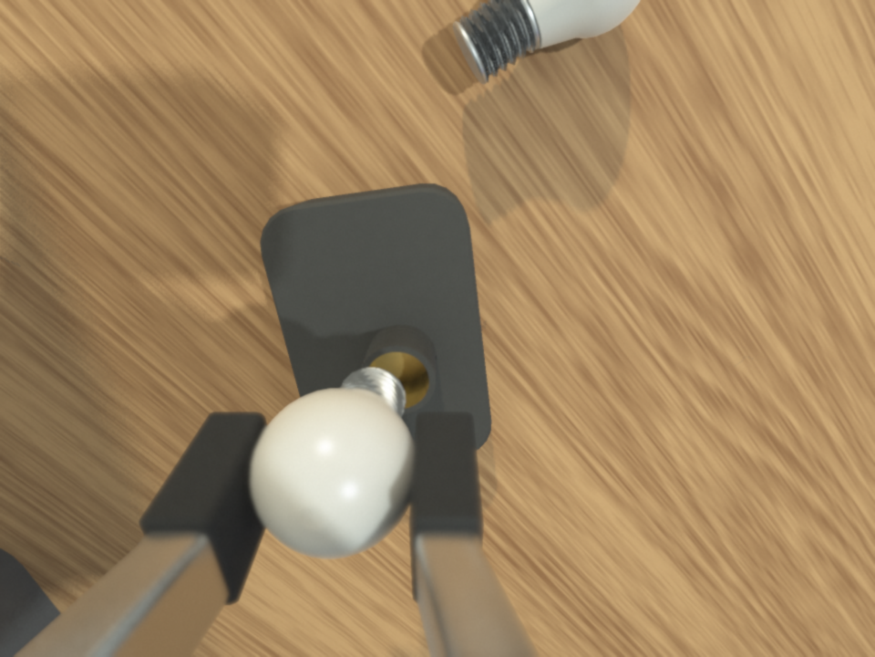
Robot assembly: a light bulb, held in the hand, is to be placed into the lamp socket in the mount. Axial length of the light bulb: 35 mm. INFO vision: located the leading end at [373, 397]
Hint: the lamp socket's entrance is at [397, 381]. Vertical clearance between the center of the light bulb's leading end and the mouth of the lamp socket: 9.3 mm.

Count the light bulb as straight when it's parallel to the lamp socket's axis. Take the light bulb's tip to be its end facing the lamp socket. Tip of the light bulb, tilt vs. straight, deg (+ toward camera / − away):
-7°
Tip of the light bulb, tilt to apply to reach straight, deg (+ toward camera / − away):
7°
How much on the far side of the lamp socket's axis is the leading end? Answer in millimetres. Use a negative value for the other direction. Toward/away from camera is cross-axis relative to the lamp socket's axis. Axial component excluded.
-0.6
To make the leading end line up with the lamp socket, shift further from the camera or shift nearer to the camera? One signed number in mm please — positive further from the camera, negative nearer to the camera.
0.6
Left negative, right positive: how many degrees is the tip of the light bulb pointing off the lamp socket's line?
4°
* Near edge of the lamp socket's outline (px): [404, 352]
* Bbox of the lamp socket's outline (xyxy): [365, 352, 429, 409]
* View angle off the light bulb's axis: 23°
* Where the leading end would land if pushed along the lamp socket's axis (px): [379, 374]
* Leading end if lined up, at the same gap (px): [393, 405]
